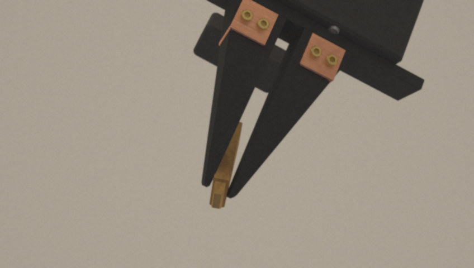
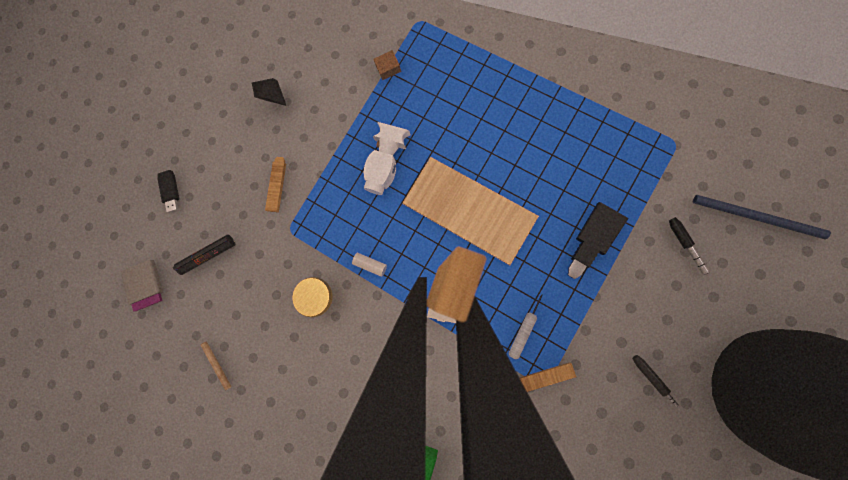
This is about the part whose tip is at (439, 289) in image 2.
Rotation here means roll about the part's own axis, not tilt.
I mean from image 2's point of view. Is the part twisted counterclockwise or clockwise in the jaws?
Clockwise
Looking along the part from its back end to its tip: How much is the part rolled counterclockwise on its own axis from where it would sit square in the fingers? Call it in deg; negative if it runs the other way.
-19
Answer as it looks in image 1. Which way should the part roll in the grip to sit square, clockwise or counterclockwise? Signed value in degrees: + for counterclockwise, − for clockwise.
-19
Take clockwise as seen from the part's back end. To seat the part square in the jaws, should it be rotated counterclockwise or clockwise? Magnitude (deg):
Counterclockwise, 19°
